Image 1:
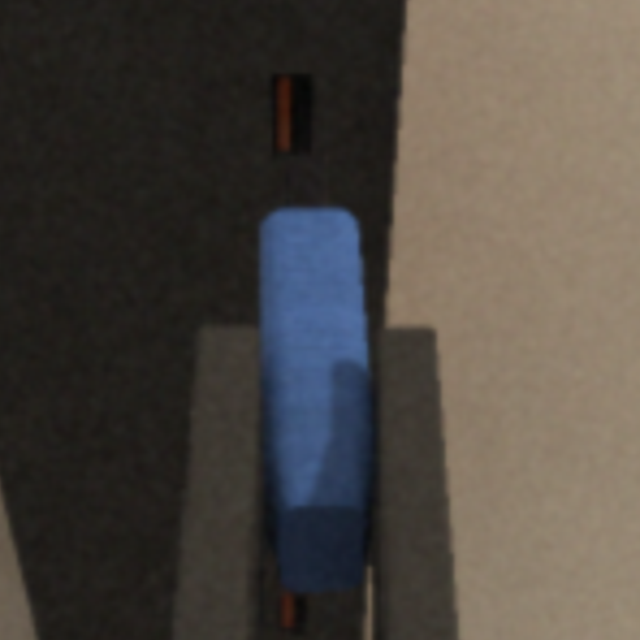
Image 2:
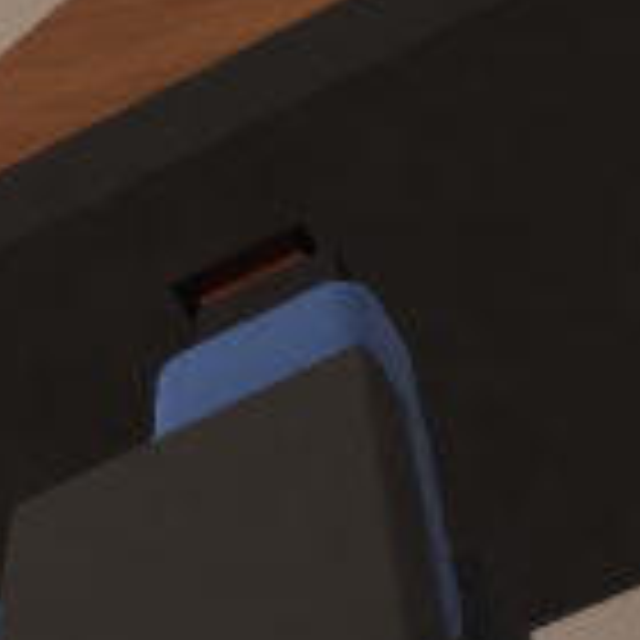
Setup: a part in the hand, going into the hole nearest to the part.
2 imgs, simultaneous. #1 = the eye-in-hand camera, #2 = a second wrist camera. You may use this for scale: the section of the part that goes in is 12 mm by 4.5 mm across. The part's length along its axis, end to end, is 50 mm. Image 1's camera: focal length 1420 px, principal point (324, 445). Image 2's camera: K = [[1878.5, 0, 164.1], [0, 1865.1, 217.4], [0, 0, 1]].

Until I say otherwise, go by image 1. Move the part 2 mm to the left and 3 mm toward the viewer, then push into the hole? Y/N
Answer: No. Tilt the part's tail end 2.1° to the left, pivoting on its tip. Then make that move, and guide it straight in.

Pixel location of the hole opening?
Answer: (292, 119)

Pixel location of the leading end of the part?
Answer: (306, 196)

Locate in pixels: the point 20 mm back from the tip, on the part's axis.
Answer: (311, 320)

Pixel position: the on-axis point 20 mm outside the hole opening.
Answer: (289, 233)

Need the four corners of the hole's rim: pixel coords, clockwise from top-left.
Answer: (270, 73), (314, 74), (313, 163), (271, 163)

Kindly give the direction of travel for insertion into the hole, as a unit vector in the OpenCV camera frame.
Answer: [0.00, -0.75, 0.66]

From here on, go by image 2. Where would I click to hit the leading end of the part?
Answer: (278, 299)

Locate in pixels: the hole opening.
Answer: (248, 277)

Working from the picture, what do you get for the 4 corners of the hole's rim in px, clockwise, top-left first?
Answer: (167, 286), (301, 221), (329, 268), (196, 332)

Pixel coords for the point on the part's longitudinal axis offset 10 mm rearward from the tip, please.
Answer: (282, 359)

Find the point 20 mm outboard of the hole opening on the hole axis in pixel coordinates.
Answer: (256, 400)

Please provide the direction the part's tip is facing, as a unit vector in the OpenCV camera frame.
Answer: [0.03, -0.39, 0.92]

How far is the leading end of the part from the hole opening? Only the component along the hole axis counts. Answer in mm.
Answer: 10 mm

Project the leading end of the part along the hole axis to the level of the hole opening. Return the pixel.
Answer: (273, 244)

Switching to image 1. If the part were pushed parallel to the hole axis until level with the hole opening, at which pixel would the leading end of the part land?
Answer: (307, 142)

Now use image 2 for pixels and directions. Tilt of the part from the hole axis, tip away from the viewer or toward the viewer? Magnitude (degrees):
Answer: 2.0° away
